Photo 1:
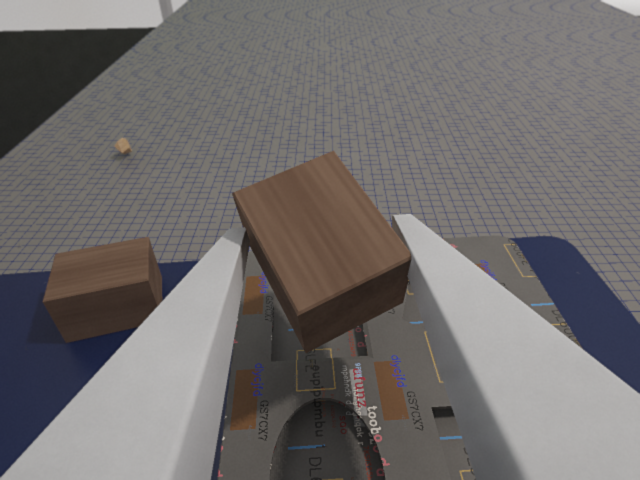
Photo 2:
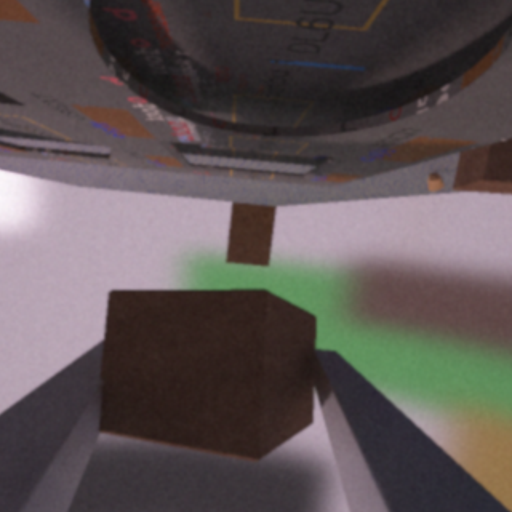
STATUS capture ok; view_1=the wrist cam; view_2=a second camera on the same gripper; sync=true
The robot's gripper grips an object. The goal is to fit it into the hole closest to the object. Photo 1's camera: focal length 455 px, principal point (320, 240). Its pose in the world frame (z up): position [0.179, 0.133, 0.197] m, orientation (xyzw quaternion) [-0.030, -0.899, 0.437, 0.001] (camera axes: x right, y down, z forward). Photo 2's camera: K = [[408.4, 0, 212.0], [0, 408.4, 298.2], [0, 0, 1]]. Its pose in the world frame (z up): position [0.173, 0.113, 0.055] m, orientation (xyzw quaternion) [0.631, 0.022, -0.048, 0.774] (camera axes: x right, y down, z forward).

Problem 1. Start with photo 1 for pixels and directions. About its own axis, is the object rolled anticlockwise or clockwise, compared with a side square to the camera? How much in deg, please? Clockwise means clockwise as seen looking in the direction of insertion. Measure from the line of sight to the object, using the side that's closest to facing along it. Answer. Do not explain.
23° anticlockwise
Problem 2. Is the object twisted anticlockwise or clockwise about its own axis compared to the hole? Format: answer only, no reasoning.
anticlockwise
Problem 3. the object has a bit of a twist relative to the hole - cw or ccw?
ccw
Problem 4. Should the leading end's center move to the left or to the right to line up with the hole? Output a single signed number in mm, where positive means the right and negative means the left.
-3
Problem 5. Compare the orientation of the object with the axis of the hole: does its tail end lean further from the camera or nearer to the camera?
nearer
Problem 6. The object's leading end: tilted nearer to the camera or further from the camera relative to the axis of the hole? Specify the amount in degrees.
19° further
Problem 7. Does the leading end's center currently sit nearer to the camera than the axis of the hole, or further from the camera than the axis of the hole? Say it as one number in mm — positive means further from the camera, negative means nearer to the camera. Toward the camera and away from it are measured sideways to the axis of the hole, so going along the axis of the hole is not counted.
-17
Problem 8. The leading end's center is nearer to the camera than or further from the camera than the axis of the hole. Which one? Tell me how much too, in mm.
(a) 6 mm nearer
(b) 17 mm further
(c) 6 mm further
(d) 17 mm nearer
d
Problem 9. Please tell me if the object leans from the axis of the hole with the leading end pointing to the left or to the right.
right
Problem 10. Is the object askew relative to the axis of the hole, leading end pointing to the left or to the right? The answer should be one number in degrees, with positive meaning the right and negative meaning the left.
2
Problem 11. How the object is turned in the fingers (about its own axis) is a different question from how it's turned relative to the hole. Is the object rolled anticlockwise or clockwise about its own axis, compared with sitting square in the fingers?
anticlockwise
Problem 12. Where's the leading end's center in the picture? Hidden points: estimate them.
(322, 272)
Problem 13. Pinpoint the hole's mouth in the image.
(316, 310)
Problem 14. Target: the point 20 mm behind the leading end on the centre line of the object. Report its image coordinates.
(319, 244)
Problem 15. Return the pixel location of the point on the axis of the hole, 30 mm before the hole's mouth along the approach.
(314, 262)
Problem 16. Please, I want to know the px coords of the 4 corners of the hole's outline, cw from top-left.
(273, 274), (353, 270), (368, 354), (270, 360)
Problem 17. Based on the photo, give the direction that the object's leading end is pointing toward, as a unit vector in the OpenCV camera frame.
[0.05, 0.54, 0.84]
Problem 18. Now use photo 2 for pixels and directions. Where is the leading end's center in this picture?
(226, 303)
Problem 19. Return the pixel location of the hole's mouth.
(249, 164)
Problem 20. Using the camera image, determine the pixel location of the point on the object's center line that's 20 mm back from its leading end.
(221, 376)
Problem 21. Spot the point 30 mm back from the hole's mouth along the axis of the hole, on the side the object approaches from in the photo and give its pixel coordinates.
(238, 264)
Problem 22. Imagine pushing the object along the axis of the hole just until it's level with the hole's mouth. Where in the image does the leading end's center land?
(242, 155)
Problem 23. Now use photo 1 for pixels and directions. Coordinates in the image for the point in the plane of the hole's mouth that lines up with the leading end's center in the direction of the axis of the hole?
(324, 338)
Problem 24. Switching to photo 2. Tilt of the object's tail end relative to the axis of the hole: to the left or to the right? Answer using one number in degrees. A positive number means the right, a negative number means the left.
3
